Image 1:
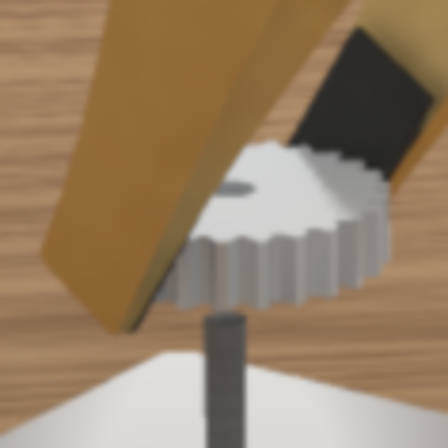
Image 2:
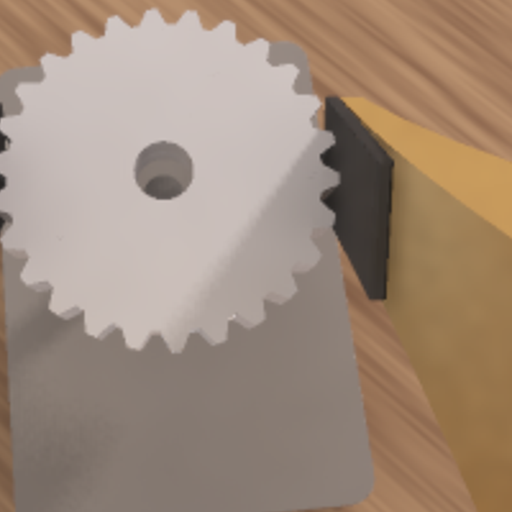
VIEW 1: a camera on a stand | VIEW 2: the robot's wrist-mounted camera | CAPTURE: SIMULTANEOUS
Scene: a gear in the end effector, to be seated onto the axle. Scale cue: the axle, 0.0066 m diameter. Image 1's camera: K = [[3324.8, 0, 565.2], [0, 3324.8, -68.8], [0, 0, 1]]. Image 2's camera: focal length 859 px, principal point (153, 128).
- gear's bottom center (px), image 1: (229, 255)
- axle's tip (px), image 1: (225, 318)
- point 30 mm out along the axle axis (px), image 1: (224, 130)
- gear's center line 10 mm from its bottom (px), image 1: (229, 192)
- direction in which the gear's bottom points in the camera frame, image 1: [-0.02, 0.97, 0.24]
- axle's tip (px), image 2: (163, 194)
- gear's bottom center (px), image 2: (164, 186)
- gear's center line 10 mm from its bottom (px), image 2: (163, 171)
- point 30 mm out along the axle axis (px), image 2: (161, 147)
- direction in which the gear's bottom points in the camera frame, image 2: [0.02, 0.28, 0.96]
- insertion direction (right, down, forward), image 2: [0.02, 0.28, 0.96]
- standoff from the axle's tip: 10.3 mm
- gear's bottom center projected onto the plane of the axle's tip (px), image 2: (164, 199)
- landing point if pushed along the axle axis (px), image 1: (230, 319)

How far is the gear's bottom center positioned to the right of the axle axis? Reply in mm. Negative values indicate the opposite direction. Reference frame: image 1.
0.7

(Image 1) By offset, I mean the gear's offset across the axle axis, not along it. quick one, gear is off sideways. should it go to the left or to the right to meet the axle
to the left
